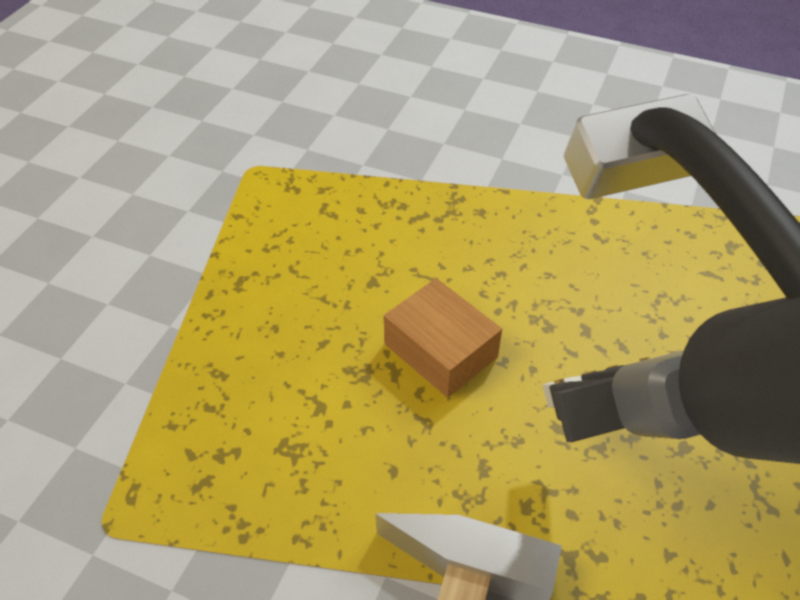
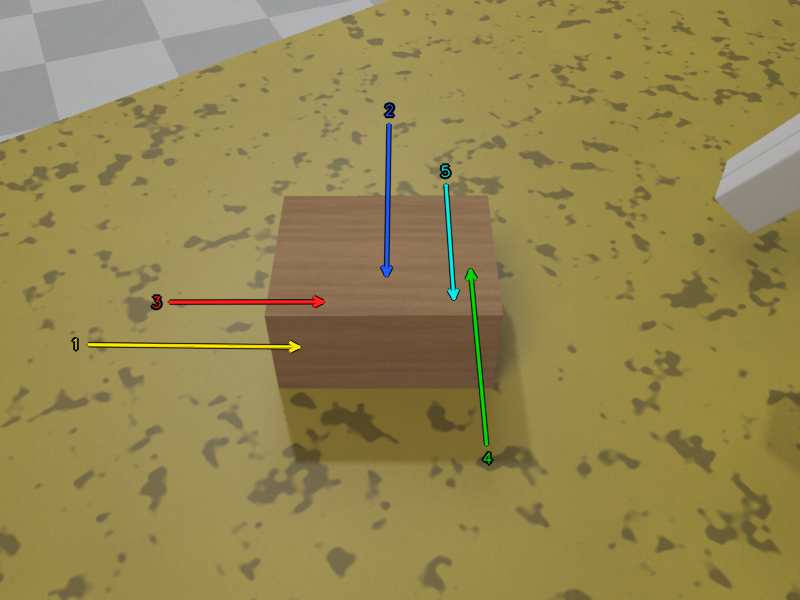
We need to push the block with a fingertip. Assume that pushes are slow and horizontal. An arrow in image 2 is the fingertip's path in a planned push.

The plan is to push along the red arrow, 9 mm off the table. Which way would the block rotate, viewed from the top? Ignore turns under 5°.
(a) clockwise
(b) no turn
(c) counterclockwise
b
